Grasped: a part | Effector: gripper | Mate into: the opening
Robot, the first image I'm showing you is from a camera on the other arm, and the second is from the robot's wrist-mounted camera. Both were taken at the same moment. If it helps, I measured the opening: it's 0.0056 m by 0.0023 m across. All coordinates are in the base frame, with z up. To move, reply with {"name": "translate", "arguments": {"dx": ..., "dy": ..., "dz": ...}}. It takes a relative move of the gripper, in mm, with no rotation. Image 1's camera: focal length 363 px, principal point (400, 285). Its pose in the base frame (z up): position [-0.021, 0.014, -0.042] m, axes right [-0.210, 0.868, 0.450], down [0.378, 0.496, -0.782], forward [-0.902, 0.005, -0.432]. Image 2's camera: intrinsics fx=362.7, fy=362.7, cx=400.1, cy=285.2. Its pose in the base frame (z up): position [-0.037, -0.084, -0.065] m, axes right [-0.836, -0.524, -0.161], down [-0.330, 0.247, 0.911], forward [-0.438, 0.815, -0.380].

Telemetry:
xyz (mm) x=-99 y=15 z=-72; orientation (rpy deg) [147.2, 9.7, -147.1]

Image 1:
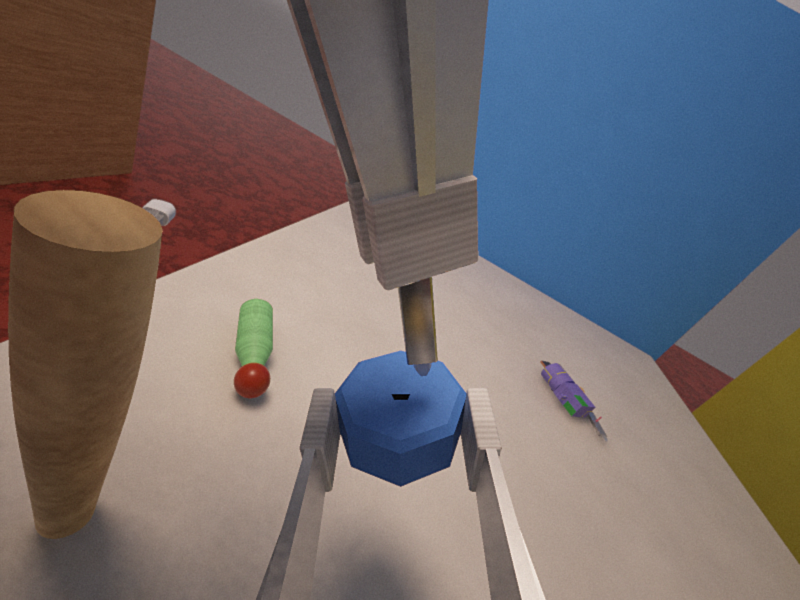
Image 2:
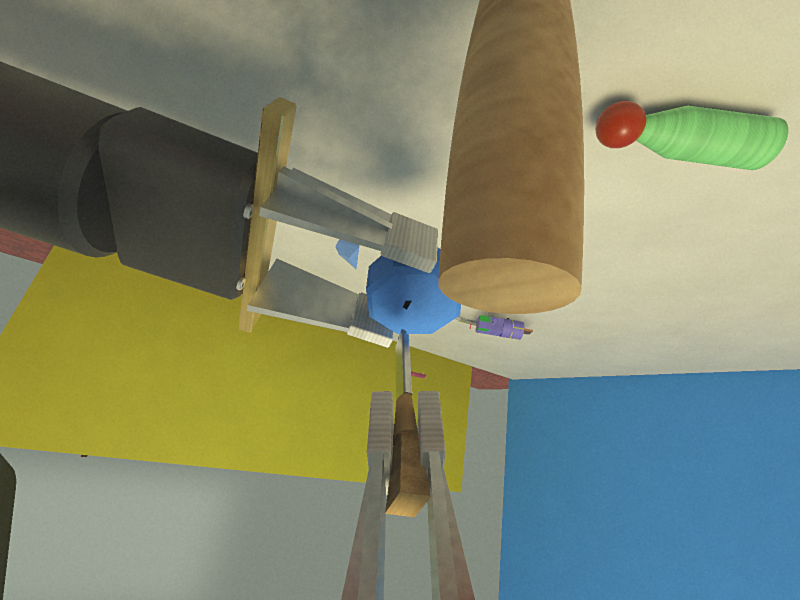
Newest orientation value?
[147.2, 9.7, -147.1]

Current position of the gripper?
x=-99 y=15 z=-72

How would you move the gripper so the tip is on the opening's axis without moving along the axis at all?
{"name": "translate", "arguments": {"dx": 2, "dy": -5, "dz": -3}}
